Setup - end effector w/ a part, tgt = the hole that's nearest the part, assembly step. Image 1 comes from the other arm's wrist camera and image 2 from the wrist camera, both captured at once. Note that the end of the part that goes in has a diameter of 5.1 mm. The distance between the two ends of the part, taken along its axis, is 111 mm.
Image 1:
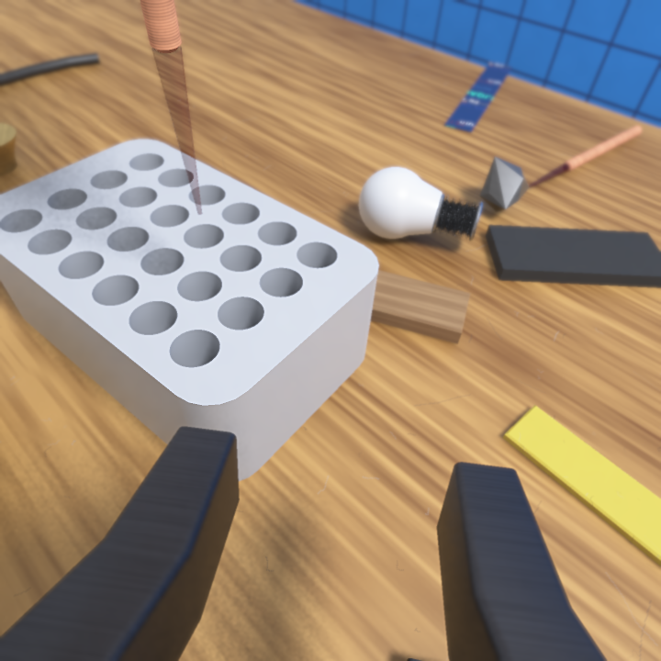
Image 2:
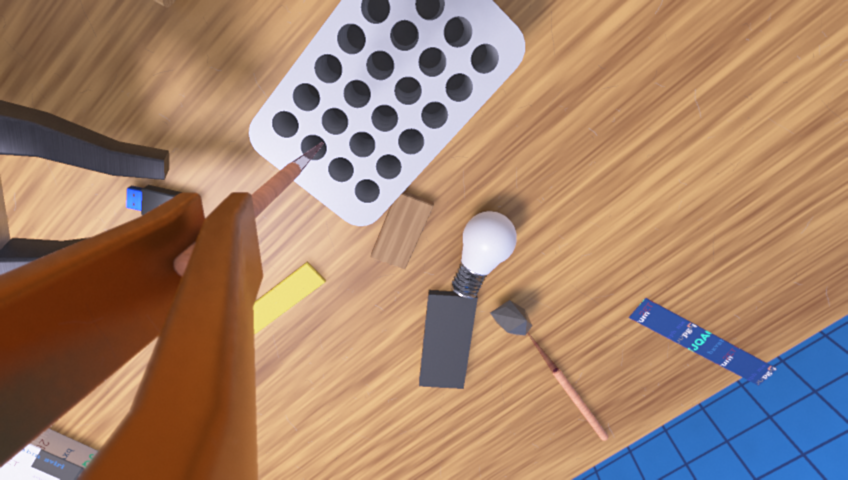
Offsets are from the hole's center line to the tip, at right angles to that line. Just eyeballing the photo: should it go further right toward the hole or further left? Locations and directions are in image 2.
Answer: It should go further right.
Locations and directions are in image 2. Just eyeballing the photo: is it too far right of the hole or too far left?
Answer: It's too far left.
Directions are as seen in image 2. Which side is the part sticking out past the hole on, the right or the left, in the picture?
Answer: left
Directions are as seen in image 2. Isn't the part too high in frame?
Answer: No
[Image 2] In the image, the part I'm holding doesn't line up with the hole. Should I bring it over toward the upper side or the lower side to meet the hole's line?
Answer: upper
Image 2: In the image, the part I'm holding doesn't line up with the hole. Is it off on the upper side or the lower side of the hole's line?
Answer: lower
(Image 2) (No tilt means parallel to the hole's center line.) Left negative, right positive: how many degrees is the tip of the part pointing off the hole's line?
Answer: 6°
